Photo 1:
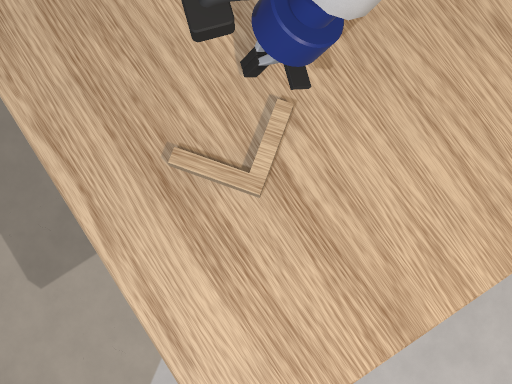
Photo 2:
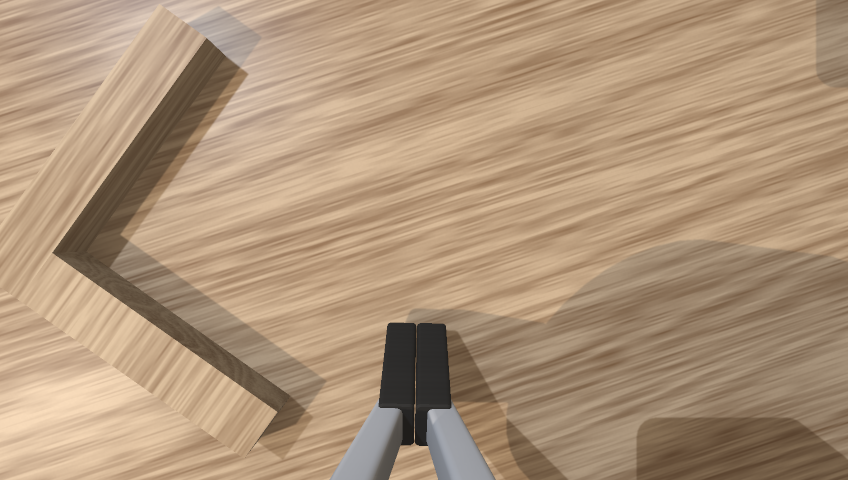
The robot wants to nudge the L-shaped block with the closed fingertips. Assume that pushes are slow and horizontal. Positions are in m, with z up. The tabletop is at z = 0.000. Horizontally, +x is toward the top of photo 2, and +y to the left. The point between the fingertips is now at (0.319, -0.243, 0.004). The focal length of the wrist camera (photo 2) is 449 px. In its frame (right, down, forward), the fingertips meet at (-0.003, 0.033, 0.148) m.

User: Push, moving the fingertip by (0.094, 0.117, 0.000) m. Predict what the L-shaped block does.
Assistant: It slides, and turns counterclockwise by about 35° (seen from above).

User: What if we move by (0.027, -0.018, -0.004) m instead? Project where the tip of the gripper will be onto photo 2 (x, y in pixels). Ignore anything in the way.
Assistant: (471, 258)

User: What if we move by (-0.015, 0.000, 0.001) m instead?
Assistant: (416, 386)

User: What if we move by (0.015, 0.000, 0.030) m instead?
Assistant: (415, 310)

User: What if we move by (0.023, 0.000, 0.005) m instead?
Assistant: (416, 273)

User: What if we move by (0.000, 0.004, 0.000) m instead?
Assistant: (403, 341)

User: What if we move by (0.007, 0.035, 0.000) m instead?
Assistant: (311, 319)
